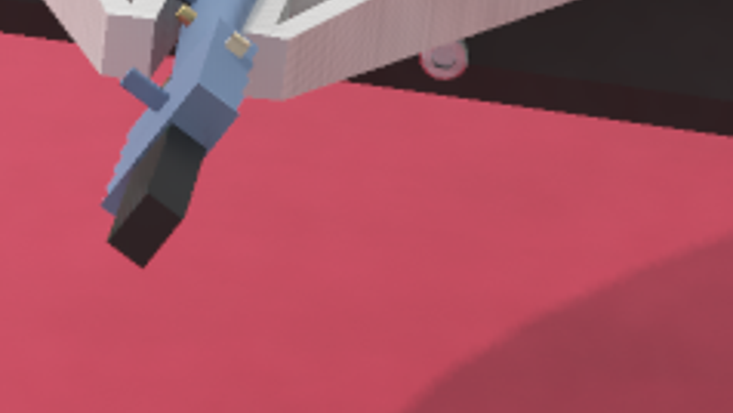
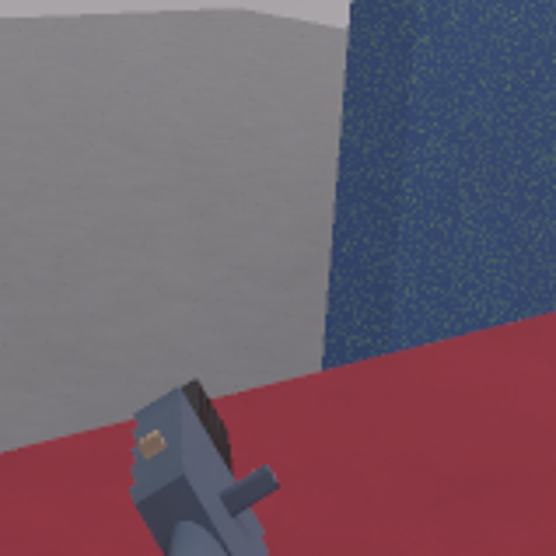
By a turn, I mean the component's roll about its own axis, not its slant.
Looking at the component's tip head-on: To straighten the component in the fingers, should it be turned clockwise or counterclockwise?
Counterclockwise
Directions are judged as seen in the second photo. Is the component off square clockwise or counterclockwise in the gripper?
Counterclockwise
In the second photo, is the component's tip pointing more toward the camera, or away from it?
Away
